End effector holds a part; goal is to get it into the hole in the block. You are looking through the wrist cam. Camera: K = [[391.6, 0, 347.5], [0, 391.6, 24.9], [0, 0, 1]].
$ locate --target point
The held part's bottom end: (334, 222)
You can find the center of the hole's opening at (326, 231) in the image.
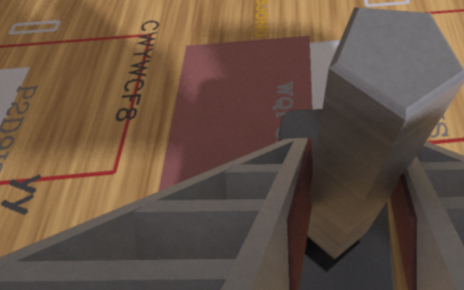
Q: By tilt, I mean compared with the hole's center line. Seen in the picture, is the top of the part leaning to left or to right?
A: right
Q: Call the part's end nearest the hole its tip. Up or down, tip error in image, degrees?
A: Down 3°
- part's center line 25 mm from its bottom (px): (349, 182)
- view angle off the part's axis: 14°
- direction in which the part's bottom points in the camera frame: [-0.12, 0.64, 0.76]
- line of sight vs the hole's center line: 10°
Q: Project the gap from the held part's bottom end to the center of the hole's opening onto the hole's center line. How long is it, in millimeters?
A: Can't tell exactly from nearly end-on: roughly 7 to 18 mm. A side view would settle it.
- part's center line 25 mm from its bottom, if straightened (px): (328, 190)
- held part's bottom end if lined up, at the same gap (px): (323, 221)
